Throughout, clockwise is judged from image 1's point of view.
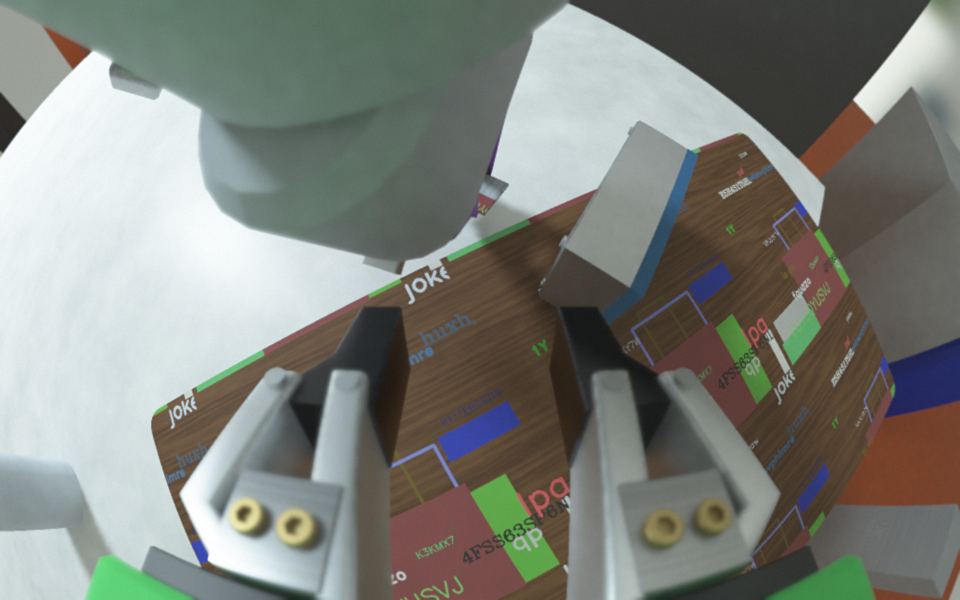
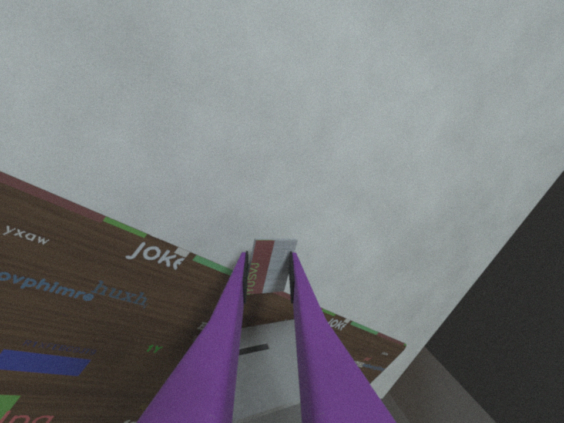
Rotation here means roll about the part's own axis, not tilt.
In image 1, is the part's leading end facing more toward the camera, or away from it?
toward
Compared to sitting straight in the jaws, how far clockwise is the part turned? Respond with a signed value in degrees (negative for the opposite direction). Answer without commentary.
+24
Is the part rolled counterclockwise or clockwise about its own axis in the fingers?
clockwise
